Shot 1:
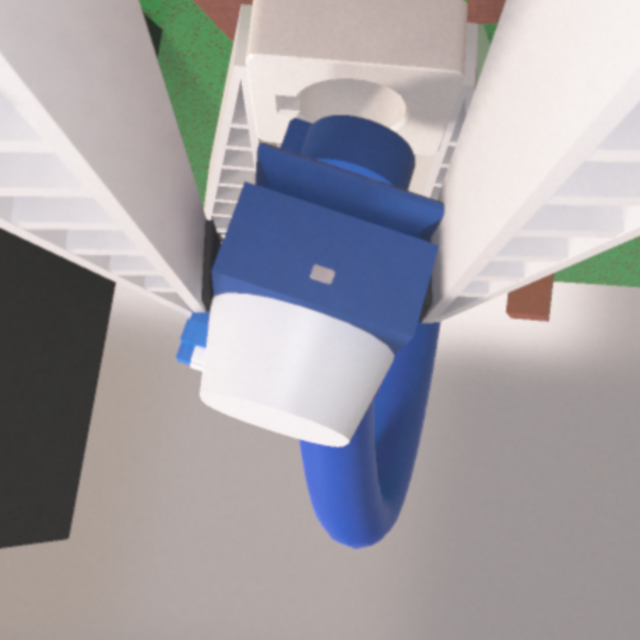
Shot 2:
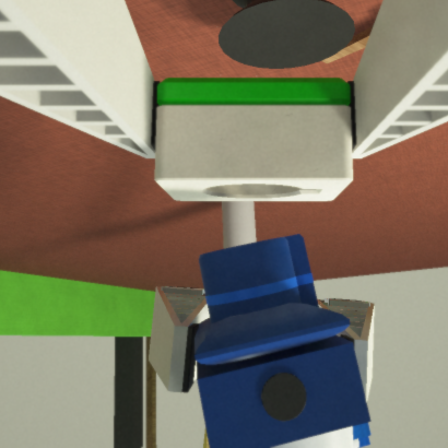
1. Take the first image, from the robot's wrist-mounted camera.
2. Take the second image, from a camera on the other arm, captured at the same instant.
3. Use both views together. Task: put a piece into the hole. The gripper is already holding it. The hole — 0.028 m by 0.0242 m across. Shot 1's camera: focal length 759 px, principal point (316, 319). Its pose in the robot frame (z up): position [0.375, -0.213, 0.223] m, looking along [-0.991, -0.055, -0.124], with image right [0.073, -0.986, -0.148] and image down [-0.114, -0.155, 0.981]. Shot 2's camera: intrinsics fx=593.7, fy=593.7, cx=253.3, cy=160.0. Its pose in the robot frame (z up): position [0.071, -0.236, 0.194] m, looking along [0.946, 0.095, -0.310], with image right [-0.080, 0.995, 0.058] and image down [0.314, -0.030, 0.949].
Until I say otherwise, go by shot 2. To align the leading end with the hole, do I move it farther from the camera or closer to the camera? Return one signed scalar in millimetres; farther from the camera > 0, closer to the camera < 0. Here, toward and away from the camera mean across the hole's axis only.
-8.8
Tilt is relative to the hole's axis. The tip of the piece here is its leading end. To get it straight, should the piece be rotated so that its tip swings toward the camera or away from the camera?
Away from the camera
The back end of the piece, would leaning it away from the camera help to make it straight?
No
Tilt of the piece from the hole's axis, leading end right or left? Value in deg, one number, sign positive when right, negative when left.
-12
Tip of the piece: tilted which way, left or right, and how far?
12° to the left
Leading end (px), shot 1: (361, 146)
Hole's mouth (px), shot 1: (350, 111)
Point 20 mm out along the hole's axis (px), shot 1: (343, 194)
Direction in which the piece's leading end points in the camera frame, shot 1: [0.29, -0.92, 0.26]
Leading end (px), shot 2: (242, 245)
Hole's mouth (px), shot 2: (253, 191)
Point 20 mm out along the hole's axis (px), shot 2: (253, 273)
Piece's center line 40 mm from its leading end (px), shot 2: (275, 404)
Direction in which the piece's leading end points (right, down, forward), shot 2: [-0.21, -0.96, 0.16]
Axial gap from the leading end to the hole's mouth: 12.9 mm
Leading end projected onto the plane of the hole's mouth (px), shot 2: (242, 196)
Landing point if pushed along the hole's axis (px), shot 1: (366, 90)
